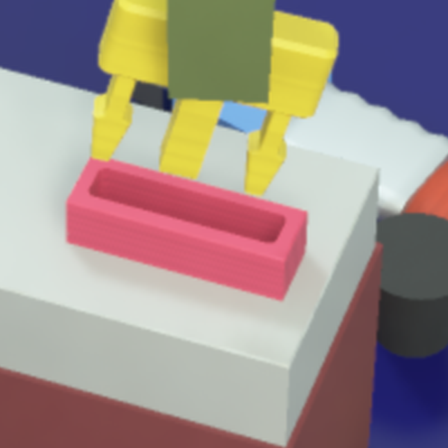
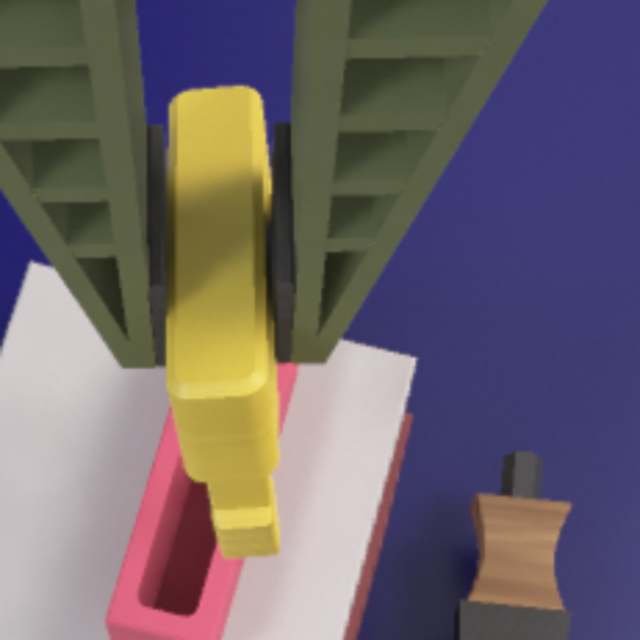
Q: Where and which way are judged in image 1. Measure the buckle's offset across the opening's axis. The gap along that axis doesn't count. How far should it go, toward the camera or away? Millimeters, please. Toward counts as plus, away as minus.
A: -5.3 mm
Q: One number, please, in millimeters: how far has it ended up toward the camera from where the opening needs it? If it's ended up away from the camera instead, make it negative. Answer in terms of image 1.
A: +5.3 mm
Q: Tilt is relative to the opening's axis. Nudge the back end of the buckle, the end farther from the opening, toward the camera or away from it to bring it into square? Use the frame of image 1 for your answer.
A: Toward the camera
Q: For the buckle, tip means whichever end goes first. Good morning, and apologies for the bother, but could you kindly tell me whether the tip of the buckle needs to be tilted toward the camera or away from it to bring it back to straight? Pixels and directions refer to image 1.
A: Away
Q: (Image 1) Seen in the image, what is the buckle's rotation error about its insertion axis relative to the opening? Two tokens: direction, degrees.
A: anticlockwise 17
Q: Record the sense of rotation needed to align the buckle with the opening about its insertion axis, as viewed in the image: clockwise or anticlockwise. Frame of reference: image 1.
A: clockwise
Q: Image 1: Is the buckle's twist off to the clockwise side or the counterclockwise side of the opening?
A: counterclockwise
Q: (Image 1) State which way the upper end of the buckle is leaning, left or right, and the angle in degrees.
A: Right, 14 degrees
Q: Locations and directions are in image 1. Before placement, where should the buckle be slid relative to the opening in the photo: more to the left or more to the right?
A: It should be slid more to the right.
